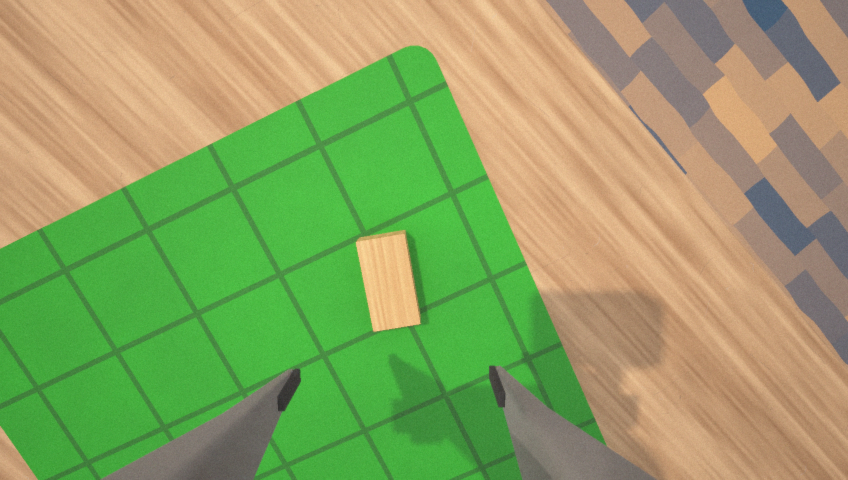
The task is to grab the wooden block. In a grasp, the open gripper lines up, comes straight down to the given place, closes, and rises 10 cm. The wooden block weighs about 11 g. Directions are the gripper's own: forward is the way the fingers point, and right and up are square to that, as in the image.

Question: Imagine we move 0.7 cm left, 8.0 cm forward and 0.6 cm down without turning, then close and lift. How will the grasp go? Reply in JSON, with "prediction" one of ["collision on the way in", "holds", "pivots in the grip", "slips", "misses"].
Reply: {"prediction": "holds"}

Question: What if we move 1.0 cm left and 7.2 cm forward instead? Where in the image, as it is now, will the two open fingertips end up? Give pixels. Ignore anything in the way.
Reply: (319, 311) and (449, 309)

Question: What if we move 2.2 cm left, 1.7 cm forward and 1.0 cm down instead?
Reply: (259, 378) and (428, 375)

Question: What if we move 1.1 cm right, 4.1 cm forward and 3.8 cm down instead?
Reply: (352, 407) and (497, 404)

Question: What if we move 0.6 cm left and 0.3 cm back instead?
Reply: (282, 379) and (474, 376)
